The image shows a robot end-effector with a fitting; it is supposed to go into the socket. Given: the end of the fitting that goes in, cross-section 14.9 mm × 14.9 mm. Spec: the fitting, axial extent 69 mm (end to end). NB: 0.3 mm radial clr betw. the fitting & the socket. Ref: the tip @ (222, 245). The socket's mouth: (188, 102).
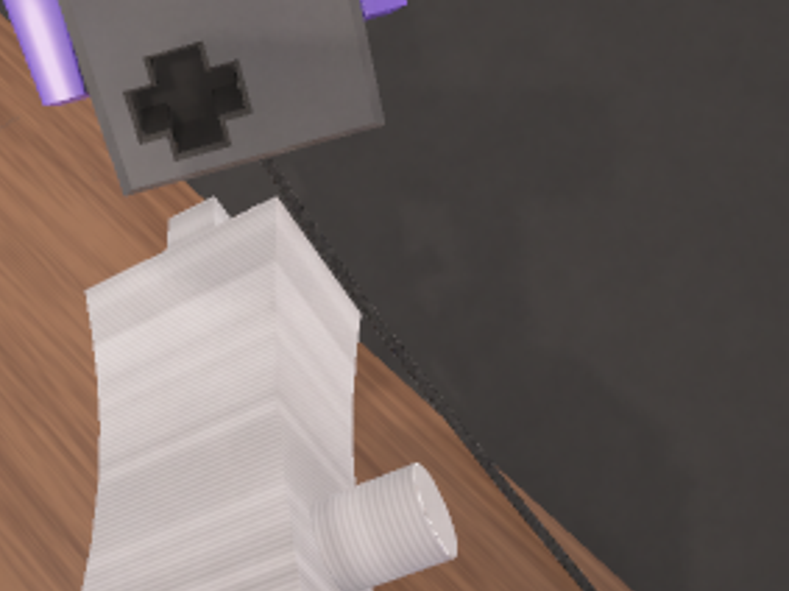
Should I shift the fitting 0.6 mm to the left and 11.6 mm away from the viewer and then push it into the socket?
No. That move goes the wrong way. Tilt the fitting's rear end 7° to the right and 6° toward the viewer, pivoting on its tip. Turn it 18° clockwise, as seen from its rear end. Shift the fitting 0.6 mm to the left and 11.6 mm toward the viewer. Then slide it straight in.

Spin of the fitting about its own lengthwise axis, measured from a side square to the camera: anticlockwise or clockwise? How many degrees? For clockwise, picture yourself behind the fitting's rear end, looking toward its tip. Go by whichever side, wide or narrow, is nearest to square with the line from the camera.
anticlockwise, 30°

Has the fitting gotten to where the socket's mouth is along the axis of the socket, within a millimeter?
no

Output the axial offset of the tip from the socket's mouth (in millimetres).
20.0 mm

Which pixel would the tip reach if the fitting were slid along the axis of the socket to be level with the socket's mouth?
(206, 172)

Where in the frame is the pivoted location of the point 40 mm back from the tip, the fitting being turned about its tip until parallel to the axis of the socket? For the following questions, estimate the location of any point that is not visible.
(273, 489)
